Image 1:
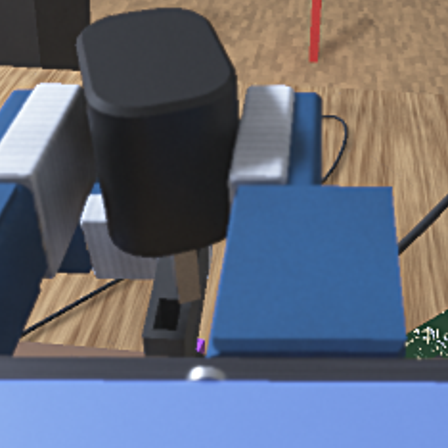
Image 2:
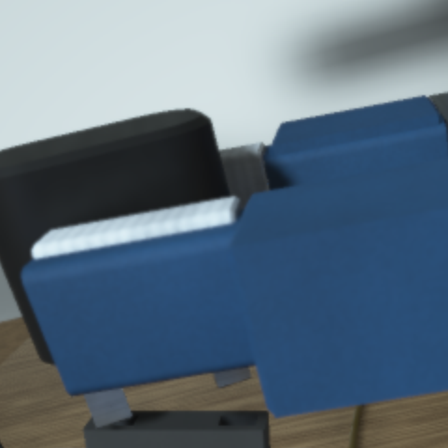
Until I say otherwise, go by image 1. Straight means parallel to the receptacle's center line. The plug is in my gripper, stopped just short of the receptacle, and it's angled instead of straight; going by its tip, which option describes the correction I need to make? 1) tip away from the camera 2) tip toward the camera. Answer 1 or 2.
1
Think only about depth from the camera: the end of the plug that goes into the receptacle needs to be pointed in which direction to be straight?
Away from the camera
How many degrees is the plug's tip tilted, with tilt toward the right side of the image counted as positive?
2°
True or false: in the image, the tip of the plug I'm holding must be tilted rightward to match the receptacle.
False
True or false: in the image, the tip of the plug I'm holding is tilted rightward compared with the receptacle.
True
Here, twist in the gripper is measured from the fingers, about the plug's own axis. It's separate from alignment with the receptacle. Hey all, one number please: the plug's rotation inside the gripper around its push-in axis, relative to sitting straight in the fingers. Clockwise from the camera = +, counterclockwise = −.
-21°
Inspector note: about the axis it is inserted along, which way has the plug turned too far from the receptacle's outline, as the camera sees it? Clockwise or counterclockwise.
counterclockwise
